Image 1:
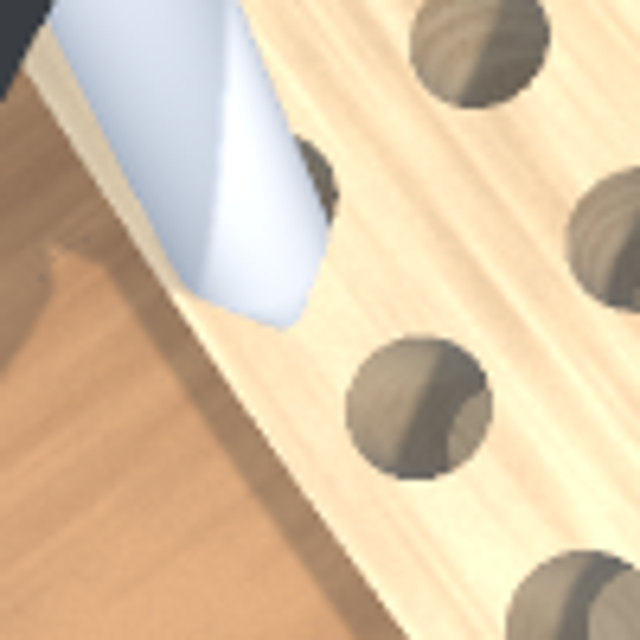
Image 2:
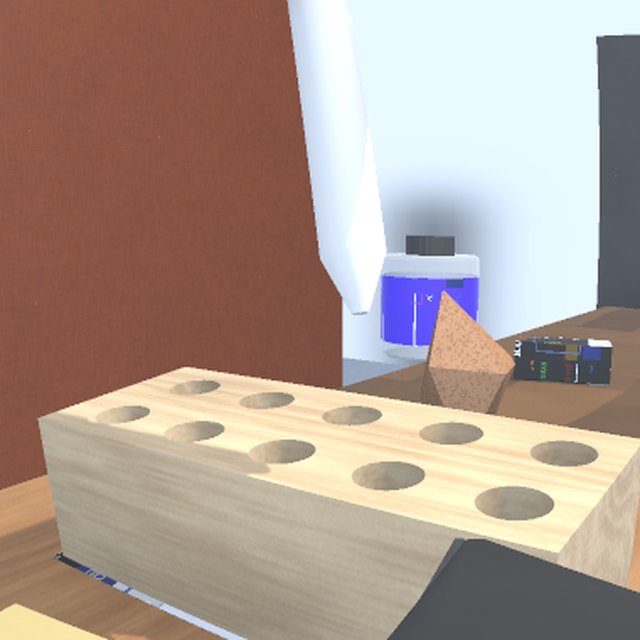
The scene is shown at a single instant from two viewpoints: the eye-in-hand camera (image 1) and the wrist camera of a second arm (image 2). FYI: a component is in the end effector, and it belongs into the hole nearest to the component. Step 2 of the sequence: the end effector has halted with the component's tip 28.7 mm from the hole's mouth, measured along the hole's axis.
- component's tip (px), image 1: (284, 313)
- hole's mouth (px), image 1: (418, 407)
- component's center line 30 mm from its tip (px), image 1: (176, 82)
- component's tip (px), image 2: (360, 313)
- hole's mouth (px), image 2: (388, 475)
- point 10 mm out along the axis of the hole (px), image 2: (386, 422)
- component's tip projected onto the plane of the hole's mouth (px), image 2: (366, 469)
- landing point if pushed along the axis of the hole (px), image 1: (390, 363)
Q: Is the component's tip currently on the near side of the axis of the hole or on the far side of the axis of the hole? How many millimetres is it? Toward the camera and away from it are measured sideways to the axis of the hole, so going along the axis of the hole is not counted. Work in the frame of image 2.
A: far side, 2.9 mm
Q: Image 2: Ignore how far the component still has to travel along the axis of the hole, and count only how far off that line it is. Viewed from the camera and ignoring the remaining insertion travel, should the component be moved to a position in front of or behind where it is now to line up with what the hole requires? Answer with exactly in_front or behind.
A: in_front
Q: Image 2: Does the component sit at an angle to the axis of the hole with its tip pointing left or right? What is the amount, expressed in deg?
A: right, 4°
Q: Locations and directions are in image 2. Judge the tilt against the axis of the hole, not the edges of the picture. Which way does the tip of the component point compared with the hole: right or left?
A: Right
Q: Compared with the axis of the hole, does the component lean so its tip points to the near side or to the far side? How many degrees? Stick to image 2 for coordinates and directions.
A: near side, 21°
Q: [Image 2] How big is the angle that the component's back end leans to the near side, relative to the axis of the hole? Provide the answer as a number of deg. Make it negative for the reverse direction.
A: -21
